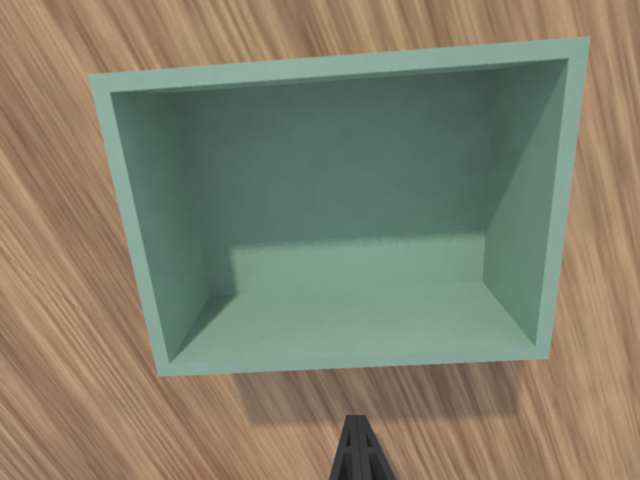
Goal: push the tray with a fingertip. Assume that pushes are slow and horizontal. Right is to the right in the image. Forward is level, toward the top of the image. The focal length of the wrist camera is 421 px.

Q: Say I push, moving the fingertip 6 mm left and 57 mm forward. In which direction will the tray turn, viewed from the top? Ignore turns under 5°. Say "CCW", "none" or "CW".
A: none
